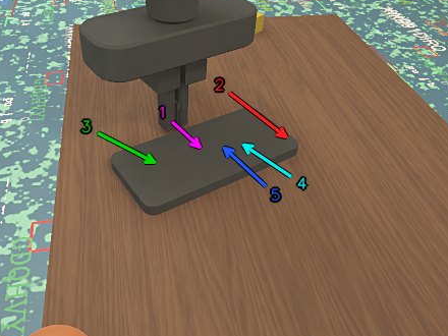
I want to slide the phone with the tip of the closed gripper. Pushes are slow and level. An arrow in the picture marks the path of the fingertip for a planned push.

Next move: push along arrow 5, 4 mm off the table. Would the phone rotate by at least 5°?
Yes
